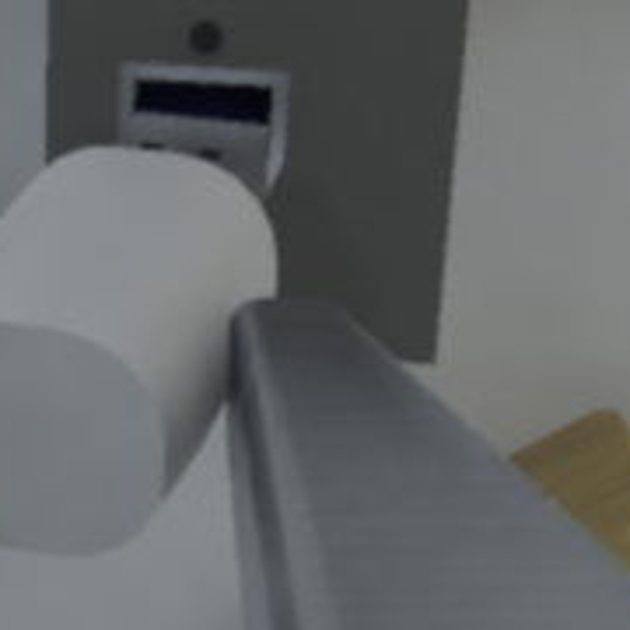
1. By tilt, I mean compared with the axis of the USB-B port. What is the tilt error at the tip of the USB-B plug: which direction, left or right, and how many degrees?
Right, 10°

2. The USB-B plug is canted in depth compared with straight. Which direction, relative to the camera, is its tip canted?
Toward the camera

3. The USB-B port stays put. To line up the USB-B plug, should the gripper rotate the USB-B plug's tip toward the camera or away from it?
Rotate the tip 3° away from the camera.

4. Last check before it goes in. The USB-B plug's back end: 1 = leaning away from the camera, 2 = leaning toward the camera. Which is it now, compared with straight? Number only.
1

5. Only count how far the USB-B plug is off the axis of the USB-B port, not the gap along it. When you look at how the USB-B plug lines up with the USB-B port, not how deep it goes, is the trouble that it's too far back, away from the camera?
Yes
